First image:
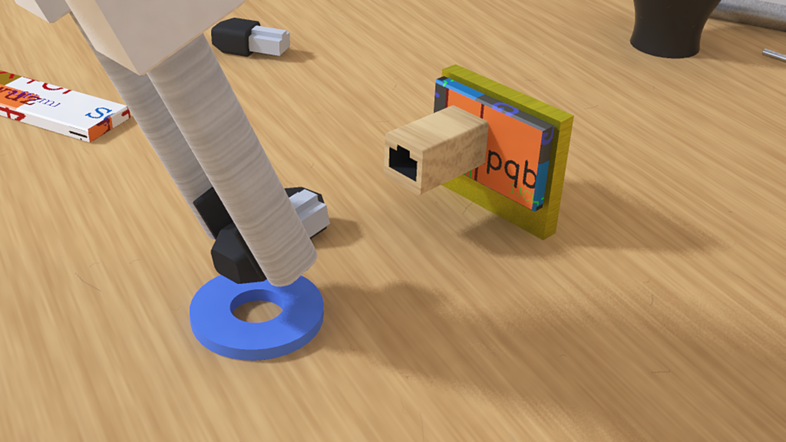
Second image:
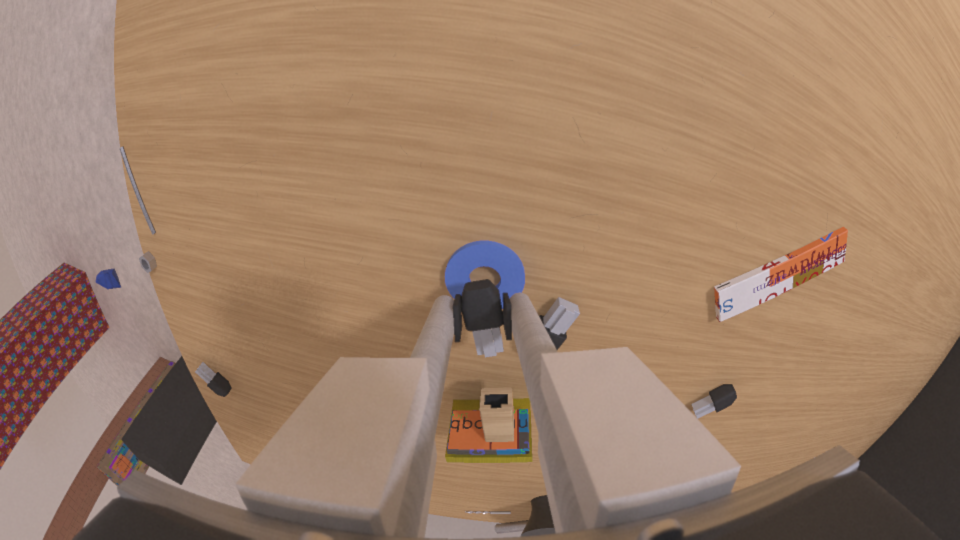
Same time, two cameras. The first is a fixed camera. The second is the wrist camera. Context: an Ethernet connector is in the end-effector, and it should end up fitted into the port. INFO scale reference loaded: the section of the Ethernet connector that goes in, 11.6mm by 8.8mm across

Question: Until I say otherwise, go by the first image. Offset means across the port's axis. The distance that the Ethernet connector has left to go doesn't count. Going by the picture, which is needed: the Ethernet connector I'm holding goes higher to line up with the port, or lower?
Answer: higher

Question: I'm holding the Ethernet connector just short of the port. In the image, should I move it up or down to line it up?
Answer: up

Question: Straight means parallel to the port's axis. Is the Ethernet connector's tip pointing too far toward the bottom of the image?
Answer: No

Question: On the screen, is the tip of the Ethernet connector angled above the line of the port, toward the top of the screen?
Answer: Yes

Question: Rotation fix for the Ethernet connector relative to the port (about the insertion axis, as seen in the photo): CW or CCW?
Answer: CW

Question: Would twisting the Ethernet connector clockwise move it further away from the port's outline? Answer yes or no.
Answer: No
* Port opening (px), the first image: (402, 164)
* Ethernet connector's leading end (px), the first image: (314, 207)
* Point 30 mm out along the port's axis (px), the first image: (328, 197)
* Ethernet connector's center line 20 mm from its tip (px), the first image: (262, 242)
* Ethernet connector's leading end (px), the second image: (490, 349)
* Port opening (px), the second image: (496, 399)
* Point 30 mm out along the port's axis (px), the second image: (491, 359)
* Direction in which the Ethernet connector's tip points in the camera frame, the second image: [0.18, 0.90, 0.41]
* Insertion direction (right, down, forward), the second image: [0.10, 0.85, 0.52]
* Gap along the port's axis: 35.2 mm
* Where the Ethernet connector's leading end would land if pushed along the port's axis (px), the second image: (496, 397)
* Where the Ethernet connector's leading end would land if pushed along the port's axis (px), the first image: (402, 167)

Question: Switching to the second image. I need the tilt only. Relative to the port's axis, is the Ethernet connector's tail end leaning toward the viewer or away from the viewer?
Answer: Away
